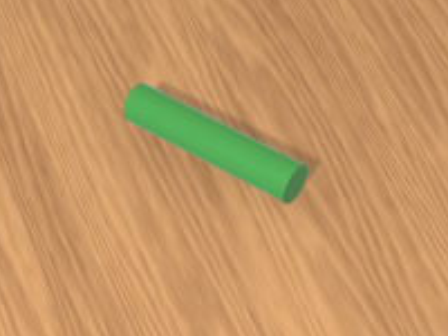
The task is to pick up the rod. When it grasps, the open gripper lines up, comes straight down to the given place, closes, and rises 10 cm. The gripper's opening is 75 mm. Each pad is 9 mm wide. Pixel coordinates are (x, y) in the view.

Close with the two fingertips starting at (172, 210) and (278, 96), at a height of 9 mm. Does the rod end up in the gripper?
Yes
